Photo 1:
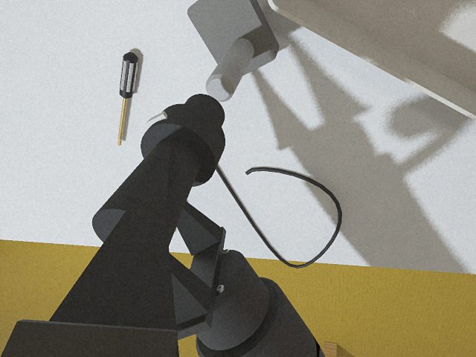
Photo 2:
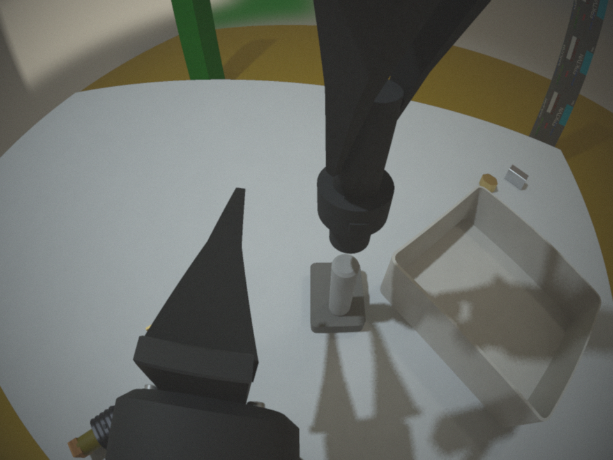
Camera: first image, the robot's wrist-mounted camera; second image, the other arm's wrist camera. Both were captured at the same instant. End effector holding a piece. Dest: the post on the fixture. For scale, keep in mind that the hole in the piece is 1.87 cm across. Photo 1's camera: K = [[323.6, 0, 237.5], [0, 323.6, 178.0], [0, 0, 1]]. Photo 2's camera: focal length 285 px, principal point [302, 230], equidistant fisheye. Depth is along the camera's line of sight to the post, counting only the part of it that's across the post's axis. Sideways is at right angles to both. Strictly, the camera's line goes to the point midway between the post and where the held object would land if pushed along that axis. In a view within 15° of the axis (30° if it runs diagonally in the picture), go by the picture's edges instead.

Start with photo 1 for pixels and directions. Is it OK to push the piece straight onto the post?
Yes. It's lined up and straight, so guide it straight on.
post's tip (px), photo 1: [218, 89]
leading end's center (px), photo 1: [204, 113]
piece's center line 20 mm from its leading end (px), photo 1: [192, 133]
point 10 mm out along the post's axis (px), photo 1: [214, 97]
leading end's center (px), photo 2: [349, 237]
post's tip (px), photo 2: [345, 264]
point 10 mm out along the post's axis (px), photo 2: [347, 255]
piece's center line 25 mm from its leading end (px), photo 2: [353, 205]
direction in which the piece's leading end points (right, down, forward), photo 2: [0.05, 0.62, 0.78]
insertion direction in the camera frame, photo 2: [0.05, 0.62, 0.78]
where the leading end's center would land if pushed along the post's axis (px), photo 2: [345, 264]
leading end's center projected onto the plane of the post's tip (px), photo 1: [218, 89]
